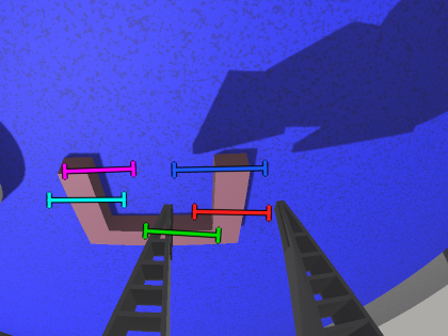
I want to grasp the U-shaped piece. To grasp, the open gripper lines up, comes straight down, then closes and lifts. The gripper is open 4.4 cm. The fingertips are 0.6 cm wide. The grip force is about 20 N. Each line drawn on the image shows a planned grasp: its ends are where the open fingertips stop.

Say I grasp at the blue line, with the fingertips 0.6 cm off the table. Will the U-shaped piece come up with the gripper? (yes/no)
yes
